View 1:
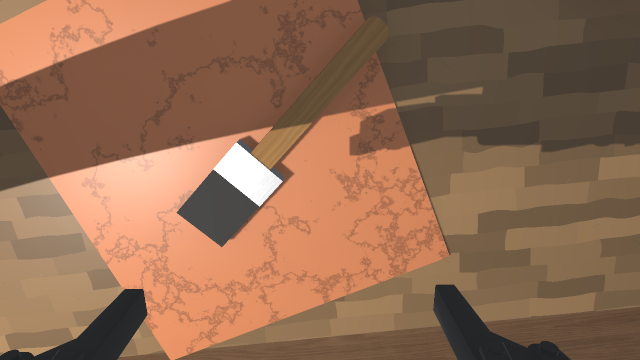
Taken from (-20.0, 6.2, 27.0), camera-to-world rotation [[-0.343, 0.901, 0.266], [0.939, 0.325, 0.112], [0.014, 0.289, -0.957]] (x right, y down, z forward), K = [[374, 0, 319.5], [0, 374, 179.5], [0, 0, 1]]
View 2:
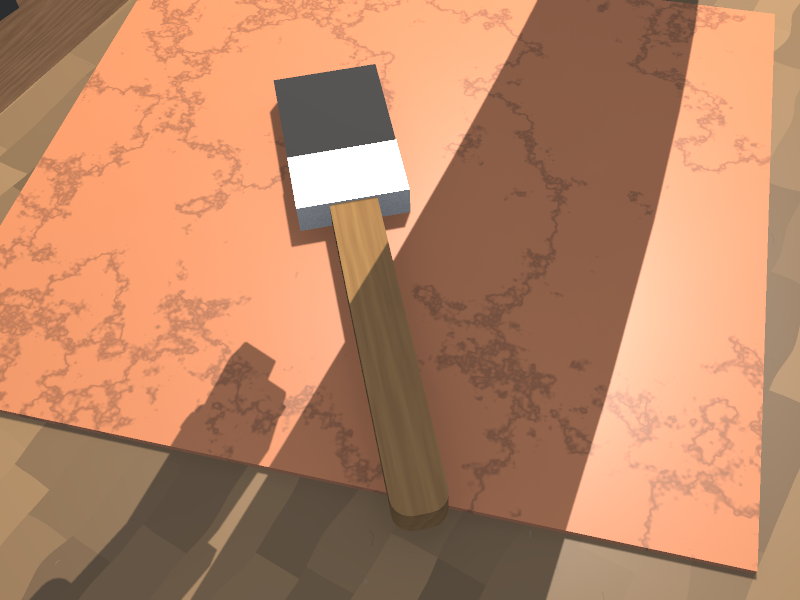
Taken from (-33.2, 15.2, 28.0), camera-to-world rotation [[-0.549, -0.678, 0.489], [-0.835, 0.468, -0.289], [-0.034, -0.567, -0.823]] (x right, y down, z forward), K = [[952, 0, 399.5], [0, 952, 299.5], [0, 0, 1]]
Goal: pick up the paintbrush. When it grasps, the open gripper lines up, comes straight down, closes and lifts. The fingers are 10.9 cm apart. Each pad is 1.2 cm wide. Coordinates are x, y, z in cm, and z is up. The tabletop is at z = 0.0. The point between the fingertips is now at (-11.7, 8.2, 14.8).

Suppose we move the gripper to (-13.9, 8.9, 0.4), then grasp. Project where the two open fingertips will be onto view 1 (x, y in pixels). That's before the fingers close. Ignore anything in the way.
(246, 162) and (395, 160)

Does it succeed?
No.
